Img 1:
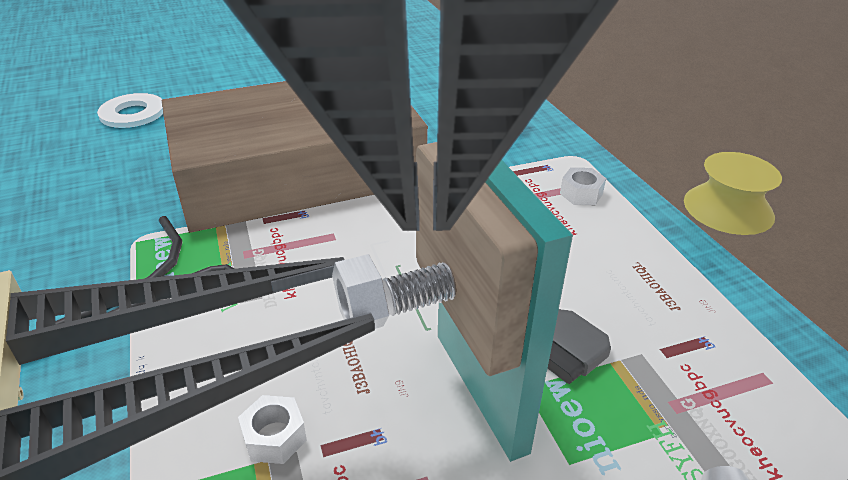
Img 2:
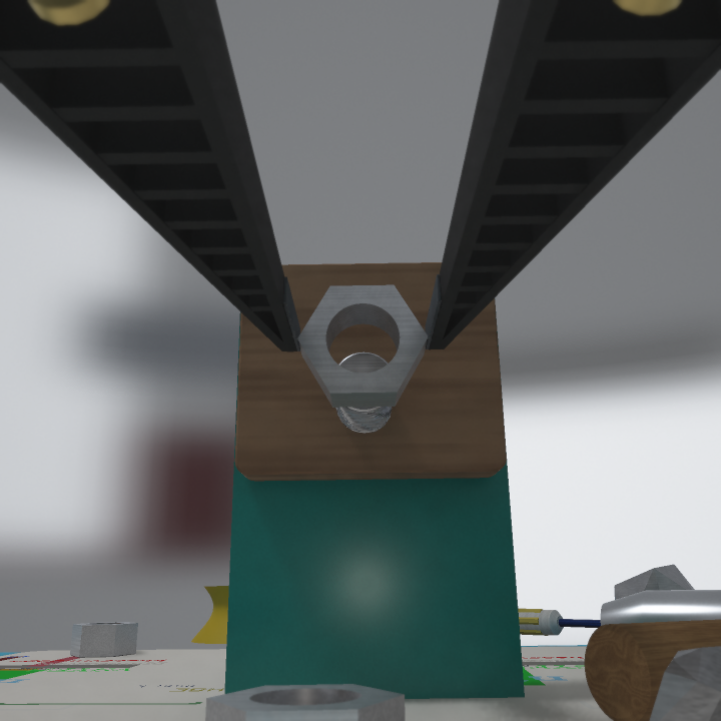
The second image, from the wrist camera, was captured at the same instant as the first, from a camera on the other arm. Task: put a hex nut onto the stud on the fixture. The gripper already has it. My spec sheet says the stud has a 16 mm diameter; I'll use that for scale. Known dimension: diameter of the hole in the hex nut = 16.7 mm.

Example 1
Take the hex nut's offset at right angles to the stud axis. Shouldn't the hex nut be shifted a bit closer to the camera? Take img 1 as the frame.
No
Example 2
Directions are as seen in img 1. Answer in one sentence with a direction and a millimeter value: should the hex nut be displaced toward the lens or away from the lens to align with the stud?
It should be displaced 3.6 mm away from the lens.
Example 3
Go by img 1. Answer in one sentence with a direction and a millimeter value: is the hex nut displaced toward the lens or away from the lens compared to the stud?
It is displaced 3.6 mm toward the lens.
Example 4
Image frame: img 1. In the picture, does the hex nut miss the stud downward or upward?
It misses upward in the picture.
